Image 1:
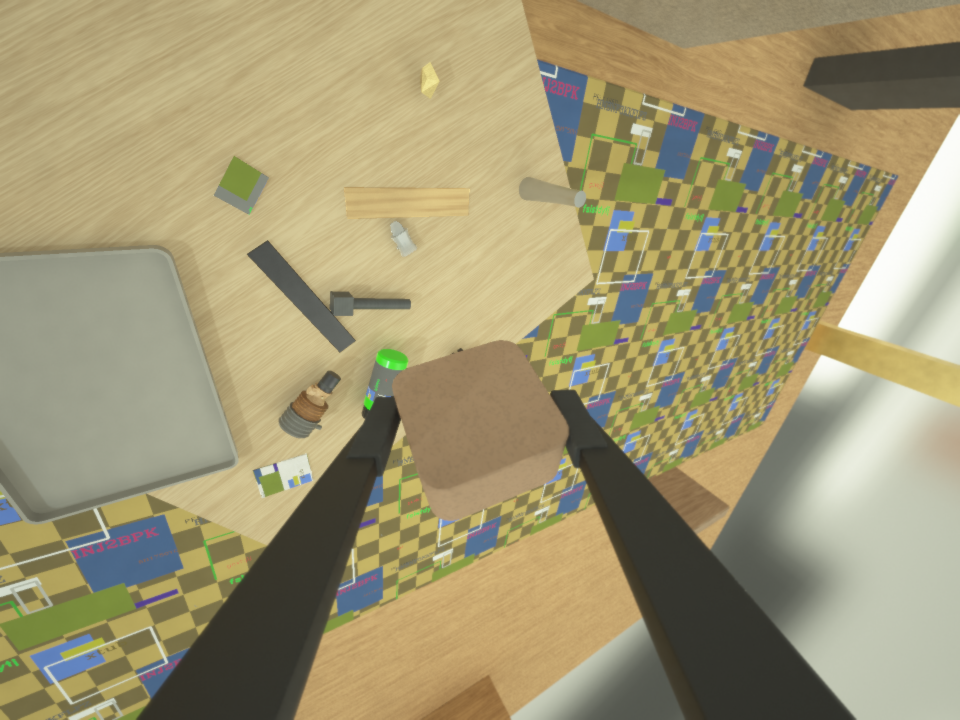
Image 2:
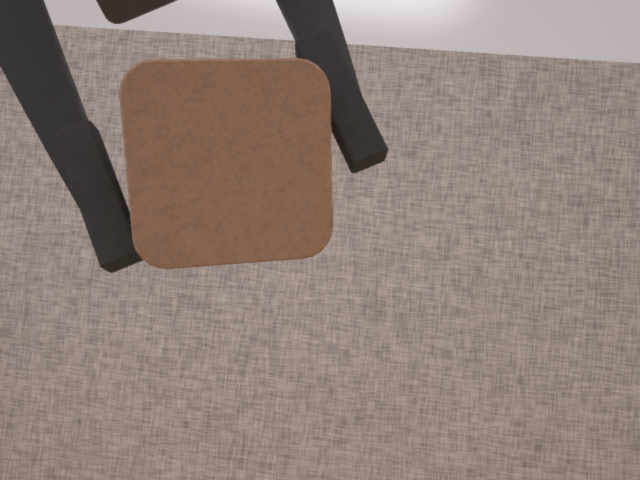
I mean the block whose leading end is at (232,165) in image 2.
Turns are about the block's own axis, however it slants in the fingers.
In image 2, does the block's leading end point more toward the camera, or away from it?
Toward
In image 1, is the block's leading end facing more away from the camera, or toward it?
Away
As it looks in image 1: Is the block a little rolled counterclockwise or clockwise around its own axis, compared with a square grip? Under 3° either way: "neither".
Counterclockwise
